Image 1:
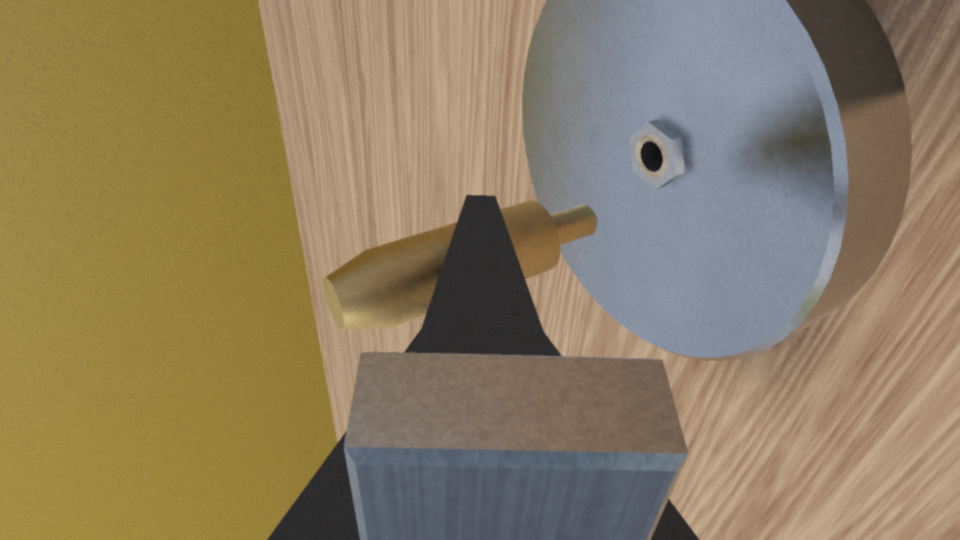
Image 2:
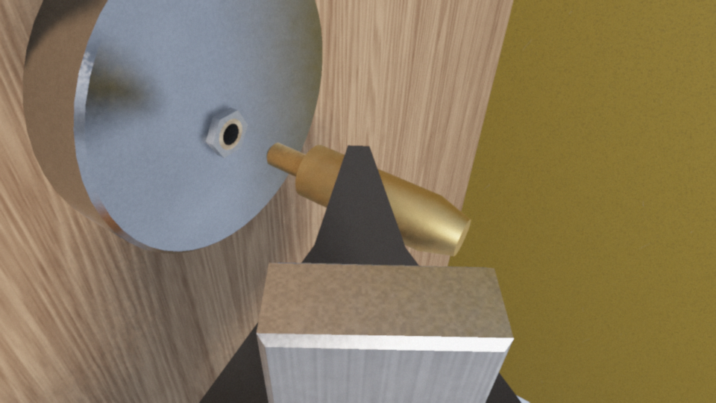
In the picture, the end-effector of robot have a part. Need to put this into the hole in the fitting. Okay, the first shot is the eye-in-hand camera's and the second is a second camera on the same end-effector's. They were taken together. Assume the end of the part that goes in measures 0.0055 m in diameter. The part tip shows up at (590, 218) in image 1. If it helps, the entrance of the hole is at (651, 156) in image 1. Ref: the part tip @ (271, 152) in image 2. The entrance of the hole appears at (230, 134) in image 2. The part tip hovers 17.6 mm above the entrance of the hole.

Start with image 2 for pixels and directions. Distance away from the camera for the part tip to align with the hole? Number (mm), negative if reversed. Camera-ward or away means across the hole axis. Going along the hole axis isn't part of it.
7
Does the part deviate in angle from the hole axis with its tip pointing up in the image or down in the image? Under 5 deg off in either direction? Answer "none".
none
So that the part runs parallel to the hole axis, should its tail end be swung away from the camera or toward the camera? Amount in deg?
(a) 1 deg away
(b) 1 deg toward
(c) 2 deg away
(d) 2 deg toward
d
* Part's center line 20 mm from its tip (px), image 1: (492, 251)
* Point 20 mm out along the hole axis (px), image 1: (564, 185)
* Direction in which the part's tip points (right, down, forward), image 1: [0.86, -0.29, 0.43]
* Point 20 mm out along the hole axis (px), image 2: (294, 161)
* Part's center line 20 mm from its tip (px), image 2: (346, 186)
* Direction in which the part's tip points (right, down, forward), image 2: [-0.86, -0.39, 0.34]
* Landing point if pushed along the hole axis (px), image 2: (214, 128)
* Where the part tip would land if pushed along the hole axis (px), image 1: (665, 190)
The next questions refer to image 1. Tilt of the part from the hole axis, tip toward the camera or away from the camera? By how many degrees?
1 deg away
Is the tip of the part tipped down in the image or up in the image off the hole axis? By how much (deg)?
2 deg down
